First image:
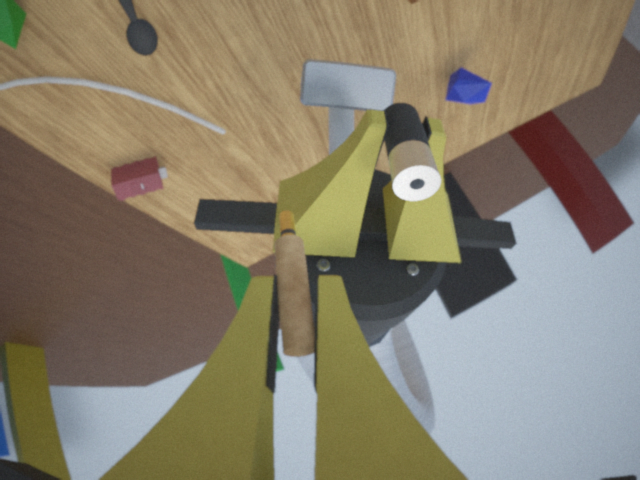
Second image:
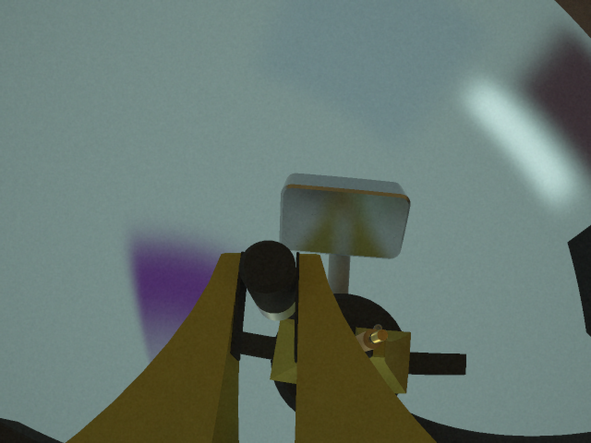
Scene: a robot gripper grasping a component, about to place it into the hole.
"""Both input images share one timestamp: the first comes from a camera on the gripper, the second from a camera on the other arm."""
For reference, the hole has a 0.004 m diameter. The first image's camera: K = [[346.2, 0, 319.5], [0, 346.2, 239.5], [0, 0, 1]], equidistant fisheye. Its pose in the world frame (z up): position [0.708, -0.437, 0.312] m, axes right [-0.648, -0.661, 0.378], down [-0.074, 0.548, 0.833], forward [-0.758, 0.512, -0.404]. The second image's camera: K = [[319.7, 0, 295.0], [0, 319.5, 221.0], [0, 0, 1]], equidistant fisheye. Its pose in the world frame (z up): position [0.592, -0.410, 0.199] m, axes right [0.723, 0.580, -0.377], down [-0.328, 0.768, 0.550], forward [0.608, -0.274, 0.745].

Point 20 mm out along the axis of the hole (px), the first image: (433, 255)
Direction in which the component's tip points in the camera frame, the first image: [-0.13, -0.80, 0.59]
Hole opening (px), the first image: (417, 184)
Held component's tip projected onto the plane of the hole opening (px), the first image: (287, 201)
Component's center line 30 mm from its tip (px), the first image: (298, 335)
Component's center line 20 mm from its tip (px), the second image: (361, 343)
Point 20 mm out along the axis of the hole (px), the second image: (282, 315)
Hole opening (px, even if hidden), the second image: (277, 300)
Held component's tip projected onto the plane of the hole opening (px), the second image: (386, 332)
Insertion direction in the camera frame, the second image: [-0.03, -0.49, -0.87]
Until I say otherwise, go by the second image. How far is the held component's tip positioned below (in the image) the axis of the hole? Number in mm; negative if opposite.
+10.0
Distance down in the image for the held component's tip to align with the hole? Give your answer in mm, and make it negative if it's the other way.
-10.0
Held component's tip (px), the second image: (382, 335)
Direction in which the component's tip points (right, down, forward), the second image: [0.11, -0.47, -0.88]
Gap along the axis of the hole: 4.5 mm
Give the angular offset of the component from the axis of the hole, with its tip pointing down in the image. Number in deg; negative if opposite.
+1
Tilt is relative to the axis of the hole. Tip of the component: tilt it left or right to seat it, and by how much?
Left by 8°
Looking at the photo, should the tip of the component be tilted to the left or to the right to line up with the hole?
To the left.
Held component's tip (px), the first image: (286, 215)
